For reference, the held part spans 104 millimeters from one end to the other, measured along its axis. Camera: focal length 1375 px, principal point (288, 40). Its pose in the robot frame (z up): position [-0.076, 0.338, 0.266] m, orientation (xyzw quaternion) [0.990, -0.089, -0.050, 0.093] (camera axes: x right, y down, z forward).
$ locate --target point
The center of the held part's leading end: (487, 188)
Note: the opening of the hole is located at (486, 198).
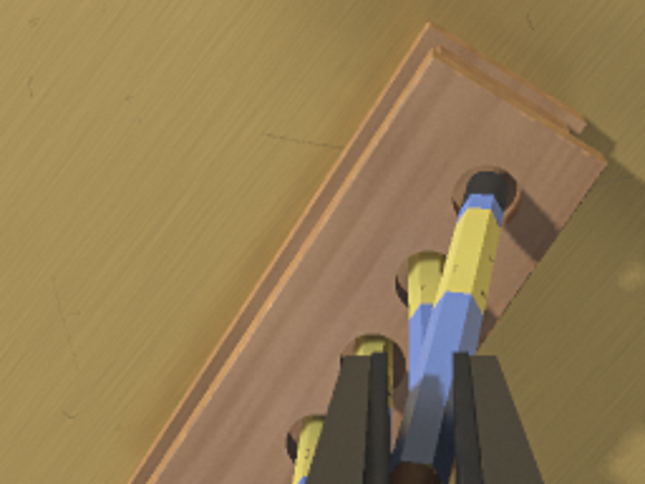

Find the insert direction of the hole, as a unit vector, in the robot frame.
[0.00, 0.00, -1.00]

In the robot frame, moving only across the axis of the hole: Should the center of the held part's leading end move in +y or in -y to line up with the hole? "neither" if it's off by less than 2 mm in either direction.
-y

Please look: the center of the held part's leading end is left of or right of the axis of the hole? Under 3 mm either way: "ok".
ok

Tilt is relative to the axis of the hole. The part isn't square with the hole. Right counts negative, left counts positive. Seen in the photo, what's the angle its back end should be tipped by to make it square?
-9°

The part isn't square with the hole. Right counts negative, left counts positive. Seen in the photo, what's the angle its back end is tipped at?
9°

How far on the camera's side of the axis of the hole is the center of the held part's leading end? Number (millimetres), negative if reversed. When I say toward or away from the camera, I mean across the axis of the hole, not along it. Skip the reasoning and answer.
2.6

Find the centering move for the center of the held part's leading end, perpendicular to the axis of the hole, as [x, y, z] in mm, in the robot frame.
[-0.5, -2.6, 0.0]

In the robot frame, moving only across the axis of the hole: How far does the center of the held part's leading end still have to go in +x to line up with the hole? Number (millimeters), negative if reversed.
-0.5

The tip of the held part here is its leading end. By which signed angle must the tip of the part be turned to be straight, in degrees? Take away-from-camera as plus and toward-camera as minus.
+4°

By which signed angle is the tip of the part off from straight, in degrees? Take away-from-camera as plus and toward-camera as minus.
-4°
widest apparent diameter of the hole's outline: 69 px
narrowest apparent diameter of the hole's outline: 65 px
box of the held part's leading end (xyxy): [473, 174, 502, 201]
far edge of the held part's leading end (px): (490, 201)
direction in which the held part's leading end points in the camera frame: [0.23, -0.28, 0.93]
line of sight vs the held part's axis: 23°
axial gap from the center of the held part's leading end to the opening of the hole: 2.6 mm
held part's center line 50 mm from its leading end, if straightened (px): (510, 297)
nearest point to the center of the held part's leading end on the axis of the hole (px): (487, 203)
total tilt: 10°
